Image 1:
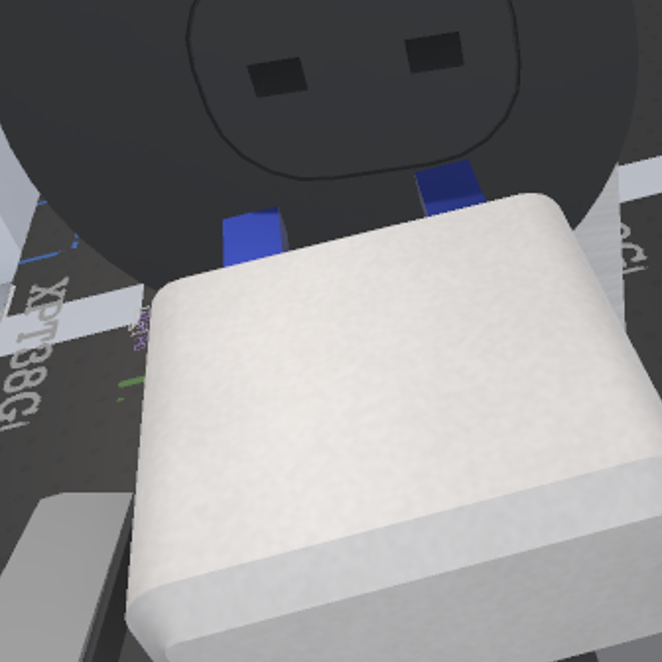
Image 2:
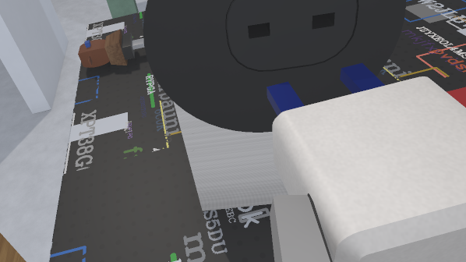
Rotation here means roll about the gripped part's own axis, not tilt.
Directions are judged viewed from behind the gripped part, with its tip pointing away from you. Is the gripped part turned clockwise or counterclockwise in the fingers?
Counterclockwise

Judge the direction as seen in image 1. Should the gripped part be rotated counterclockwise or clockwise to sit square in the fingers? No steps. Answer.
Clockwise

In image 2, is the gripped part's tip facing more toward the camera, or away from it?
Away

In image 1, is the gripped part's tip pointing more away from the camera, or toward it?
Away
